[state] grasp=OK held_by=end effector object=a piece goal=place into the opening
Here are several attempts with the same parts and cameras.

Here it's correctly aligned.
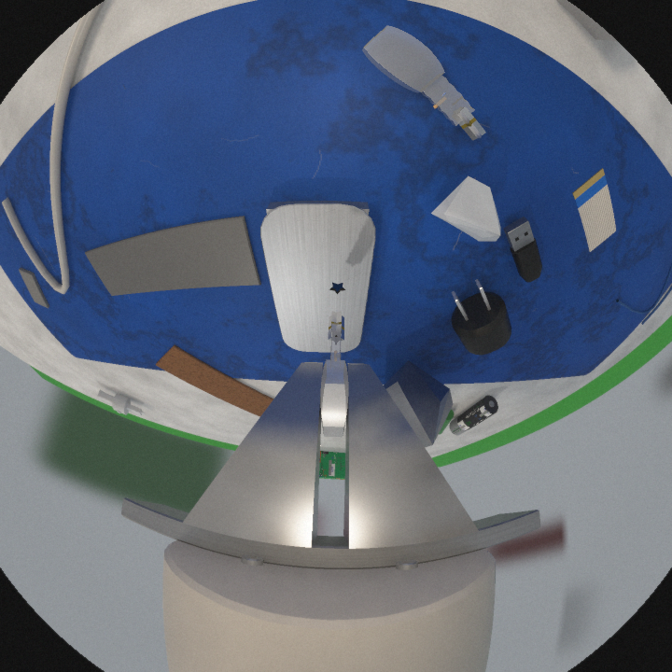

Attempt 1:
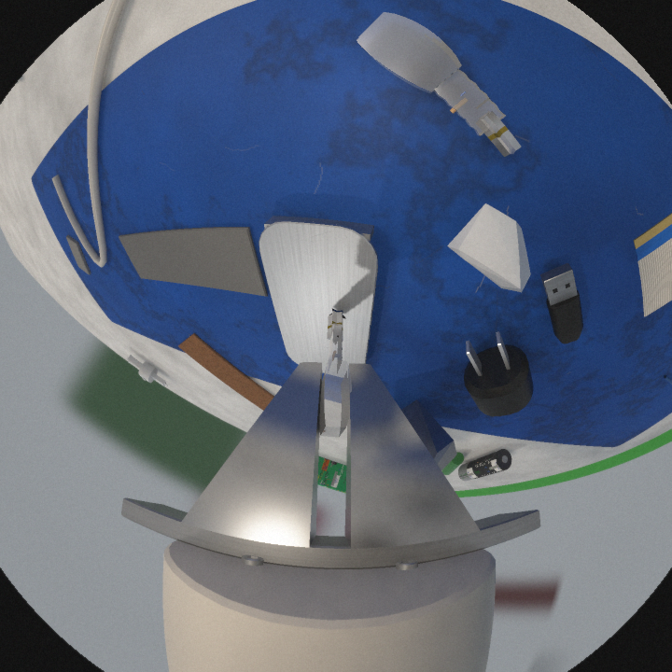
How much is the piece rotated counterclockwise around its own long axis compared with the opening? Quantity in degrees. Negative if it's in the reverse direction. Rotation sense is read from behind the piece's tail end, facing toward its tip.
-12

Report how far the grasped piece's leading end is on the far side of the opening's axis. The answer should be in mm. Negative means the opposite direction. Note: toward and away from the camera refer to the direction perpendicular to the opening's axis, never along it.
-2

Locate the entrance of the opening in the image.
(337, 314)

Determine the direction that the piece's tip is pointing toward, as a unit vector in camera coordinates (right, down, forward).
[0.02, -0.79, 0.61]
